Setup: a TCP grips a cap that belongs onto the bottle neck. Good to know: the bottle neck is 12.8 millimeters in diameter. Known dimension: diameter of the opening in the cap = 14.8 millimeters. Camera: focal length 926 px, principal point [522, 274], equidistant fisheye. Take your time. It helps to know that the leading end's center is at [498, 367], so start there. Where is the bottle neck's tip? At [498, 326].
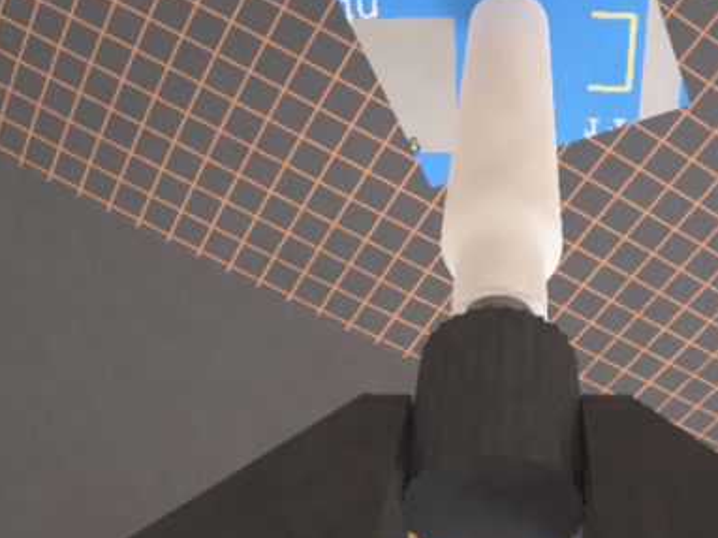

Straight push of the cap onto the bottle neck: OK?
Yes. It's lined up and straight, so push it straight on.
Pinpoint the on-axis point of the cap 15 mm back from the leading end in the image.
[495, 456]
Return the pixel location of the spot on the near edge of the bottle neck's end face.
[499, 287]
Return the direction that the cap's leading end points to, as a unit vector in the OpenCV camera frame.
[0.01, -0.60, 0.80]
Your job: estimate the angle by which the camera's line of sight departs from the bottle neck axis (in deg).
40°
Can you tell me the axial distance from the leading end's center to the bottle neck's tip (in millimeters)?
8 mm
